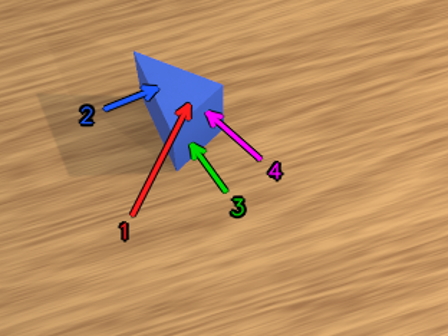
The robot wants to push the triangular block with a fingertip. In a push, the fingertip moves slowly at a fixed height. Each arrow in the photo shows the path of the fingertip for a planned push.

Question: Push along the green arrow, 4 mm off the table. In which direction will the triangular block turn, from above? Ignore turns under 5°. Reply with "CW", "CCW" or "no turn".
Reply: no turn

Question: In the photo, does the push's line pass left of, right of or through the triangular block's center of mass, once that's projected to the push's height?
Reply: Through it

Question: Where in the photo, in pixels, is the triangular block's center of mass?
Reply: [178, 111]

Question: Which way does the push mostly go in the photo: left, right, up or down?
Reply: up

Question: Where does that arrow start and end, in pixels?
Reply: From [225, 190] to [192, 145]
